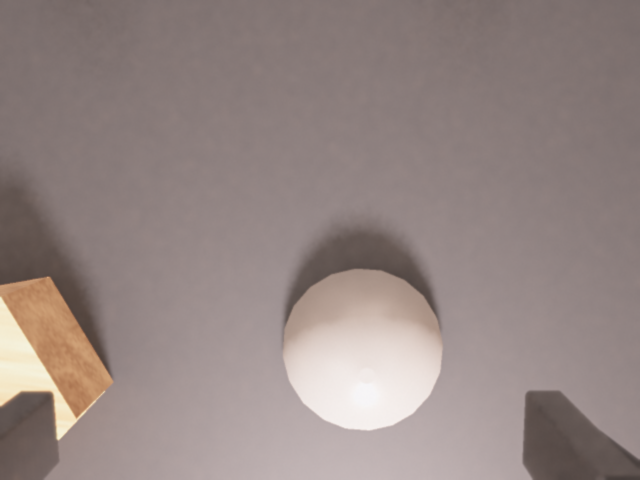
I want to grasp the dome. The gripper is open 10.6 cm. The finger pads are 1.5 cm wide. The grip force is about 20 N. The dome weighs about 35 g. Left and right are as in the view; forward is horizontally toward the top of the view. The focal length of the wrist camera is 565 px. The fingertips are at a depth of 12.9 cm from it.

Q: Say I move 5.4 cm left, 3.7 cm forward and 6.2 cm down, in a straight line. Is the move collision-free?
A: Yes

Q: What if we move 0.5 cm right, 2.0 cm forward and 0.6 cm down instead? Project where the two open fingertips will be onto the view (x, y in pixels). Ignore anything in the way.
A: [86, 335] and [539, 334]

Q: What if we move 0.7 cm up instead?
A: [42, 442] and [534, 443]

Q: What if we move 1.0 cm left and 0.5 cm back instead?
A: [17, 449] and [478, 450]
